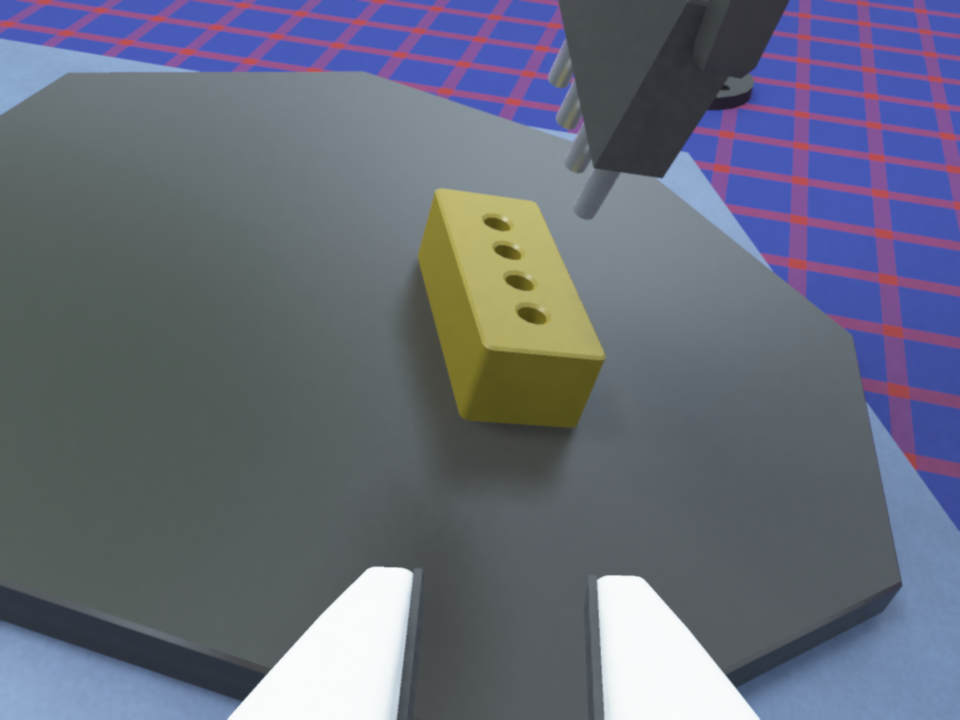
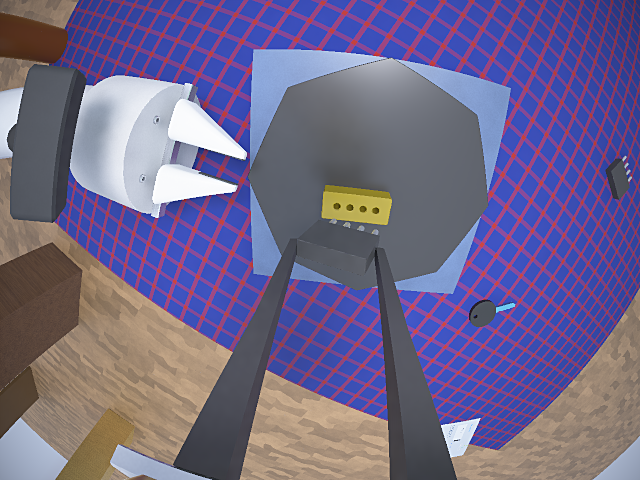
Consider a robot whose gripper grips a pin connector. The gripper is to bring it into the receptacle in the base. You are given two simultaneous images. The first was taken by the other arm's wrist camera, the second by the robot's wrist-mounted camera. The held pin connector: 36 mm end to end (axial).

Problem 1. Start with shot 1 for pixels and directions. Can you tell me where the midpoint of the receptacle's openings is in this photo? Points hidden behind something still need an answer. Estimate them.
(514, 265)
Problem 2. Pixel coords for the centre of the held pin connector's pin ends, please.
(570, 142)
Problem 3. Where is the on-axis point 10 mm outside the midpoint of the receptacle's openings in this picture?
(533, 206)
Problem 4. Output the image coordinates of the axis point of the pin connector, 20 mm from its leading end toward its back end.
(631, 26)
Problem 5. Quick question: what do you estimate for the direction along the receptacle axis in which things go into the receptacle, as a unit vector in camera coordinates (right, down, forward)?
[-0.26, 0.77, 0.58]
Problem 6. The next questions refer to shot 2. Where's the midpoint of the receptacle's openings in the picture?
(356, 208)
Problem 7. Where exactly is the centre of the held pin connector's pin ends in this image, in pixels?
(354, 226)
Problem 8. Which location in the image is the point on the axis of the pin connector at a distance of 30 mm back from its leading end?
(334, 251)
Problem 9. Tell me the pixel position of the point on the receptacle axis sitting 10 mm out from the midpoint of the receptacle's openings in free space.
(356, 215)
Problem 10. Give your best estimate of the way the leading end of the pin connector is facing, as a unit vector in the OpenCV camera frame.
[0.39, -0.42, 0.82]
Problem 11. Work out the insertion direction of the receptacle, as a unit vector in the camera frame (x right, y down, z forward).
[0.07, -0.49, 0.87]
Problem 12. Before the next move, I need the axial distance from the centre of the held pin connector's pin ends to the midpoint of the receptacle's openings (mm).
21.1 mm
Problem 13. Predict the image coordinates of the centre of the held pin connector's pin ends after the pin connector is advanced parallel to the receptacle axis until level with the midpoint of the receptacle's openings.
(353, 210)
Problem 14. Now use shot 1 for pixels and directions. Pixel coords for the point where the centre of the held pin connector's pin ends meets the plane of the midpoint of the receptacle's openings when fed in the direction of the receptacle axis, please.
(526, 271)
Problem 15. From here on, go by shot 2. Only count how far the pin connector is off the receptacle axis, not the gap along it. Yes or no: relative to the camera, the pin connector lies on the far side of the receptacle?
Yes
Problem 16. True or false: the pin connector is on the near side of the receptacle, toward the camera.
False
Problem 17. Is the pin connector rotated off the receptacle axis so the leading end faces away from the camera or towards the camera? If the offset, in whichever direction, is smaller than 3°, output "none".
Away
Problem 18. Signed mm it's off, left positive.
1.6 mm
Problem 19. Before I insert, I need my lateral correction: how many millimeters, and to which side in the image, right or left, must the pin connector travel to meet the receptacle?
1.6 mm, right
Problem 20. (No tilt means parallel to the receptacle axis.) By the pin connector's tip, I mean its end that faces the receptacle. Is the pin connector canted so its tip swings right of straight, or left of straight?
Right
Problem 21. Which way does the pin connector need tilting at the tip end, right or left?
Left
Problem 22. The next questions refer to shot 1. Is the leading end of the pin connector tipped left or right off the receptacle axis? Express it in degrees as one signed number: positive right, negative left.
-7
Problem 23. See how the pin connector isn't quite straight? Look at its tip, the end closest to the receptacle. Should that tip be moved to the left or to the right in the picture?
Right
